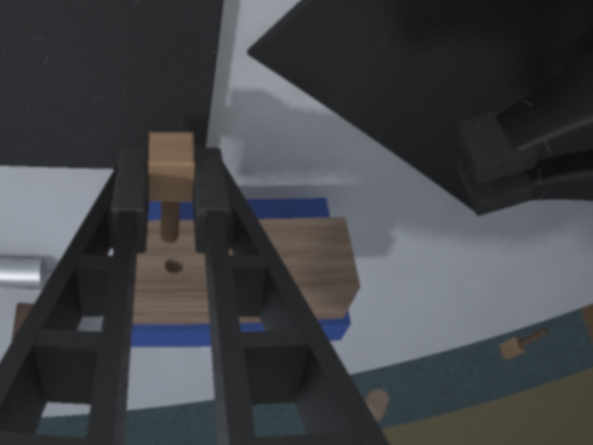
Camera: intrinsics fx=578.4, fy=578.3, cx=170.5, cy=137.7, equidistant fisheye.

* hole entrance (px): (173, 265)
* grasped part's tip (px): (169, 235)
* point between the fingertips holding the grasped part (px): (170, 167)
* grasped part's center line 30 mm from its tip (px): (171, 161)
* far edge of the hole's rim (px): (173, 257)
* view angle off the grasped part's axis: 34 degrees
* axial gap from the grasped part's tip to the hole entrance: 13.9 mm
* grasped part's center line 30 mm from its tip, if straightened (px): (169, 161)
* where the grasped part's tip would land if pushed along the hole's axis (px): (169, 262)

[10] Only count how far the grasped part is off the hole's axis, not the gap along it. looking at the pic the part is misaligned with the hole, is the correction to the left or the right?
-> to the right

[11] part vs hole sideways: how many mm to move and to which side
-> 1.2 mm, right

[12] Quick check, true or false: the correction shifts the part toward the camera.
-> True

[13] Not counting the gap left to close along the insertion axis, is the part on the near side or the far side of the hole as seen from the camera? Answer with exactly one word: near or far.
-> far

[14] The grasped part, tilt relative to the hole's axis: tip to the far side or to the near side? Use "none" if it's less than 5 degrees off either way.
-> none
